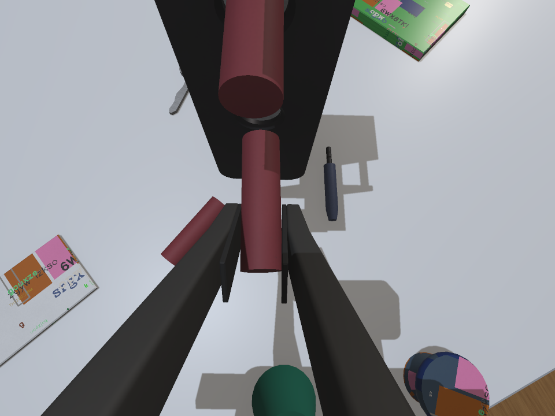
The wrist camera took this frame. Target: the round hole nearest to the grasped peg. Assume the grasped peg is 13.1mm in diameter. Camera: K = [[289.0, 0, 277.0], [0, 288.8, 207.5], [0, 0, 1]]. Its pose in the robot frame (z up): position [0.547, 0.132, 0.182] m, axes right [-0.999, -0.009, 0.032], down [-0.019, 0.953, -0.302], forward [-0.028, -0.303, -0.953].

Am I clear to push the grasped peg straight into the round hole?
Yes. It's lined up and straight, so guide it straight in.
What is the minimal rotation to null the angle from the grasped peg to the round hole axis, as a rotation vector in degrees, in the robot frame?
[0, 0, -2]
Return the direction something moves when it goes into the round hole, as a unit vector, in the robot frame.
[0.00, -1.00, 0.00]
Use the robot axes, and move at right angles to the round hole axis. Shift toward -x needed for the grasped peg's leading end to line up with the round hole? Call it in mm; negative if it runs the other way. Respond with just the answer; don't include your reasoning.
-1
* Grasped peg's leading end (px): (260, 139)
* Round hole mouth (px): (259, 116)
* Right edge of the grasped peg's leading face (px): (279, 140)
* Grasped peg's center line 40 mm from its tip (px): (261, 252)
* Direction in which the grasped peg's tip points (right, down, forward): [-0.02, -0.96, 0.29]
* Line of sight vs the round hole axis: 55 deg
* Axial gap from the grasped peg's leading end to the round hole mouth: 10 mm
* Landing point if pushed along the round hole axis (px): (261, 116)
